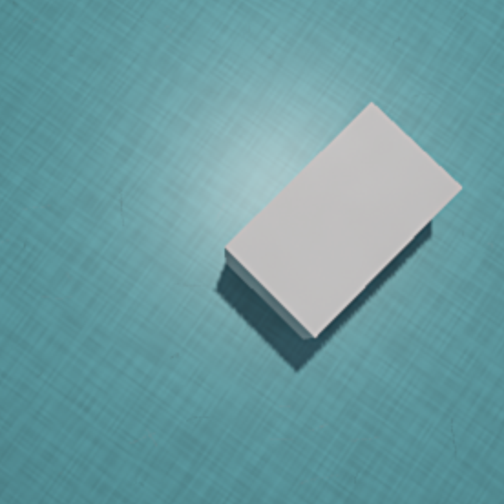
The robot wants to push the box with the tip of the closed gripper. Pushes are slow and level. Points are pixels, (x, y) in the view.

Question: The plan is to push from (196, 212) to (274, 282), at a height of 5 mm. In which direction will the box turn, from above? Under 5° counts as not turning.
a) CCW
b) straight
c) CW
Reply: a
